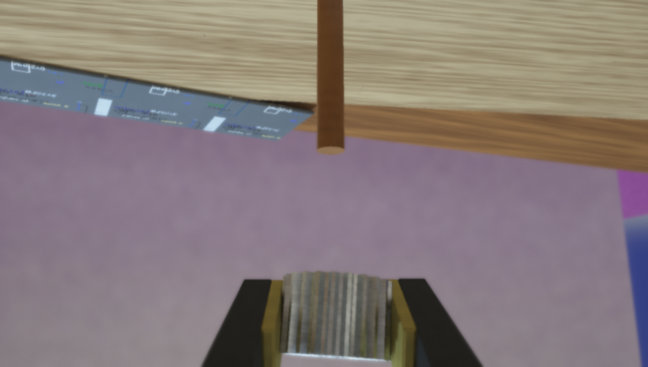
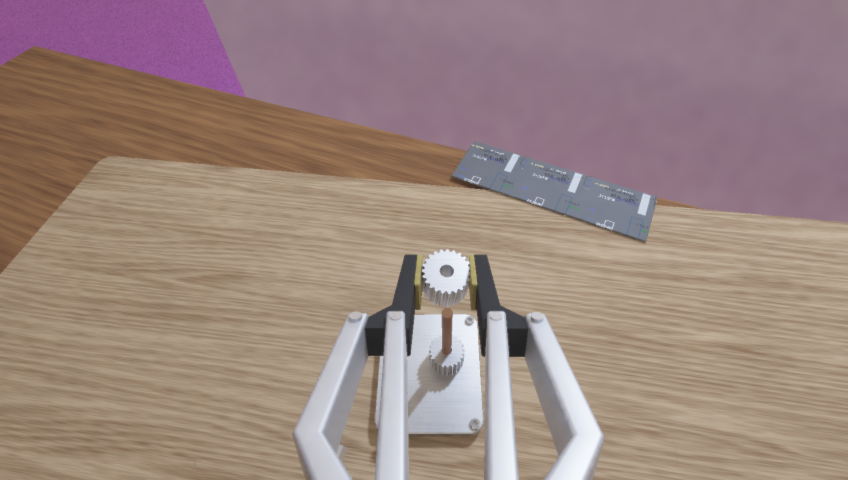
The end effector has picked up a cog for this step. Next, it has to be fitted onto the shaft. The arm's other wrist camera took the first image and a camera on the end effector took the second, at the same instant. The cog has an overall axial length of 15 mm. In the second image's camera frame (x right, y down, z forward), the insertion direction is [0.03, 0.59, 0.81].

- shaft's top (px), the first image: (330, 150)
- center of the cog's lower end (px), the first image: (337, 280)
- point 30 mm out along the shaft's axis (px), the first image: (331, 291)
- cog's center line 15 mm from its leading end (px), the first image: (333, 356)
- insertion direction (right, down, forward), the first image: [0.00, -0.97, 0.23]
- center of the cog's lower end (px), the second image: (444, 285)
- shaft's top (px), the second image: (447, 312)
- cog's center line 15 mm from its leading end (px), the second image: (446, 271)
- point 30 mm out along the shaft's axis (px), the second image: (447, 284)
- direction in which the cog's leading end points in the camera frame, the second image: [-0.04, 0.53, 0.85]
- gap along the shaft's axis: 28 mm
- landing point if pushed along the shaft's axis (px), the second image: (444, 311)
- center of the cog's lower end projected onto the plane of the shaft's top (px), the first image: (337, 151)
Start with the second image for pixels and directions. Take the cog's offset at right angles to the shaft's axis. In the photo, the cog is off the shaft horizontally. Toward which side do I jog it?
The right side
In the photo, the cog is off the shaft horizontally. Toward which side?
The left side
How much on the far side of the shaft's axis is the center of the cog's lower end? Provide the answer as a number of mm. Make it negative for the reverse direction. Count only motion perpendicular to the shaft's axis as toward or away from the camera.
1
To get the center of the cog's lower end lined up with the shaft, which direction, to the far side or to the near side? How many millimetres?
near side, 1 mm
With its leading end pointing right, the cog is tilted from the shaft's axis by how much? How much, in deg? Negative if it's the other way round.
-4
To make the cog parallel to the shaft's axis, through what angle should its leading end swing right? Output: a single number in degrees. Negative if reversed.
4
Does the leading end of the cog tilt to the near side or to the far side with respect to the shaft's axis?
far side
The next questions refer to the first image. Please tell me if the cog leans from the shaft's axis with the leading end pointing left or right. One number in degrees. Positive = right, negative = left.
4
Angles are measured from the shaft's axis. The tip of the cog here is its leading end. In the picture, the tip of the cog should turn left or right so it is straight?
left
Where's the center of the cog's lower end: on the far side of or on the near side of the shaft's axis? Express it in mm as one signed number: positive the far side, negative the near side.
1
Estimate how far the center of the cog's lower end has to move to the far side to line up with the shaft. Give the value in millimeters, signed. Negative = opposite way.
-1
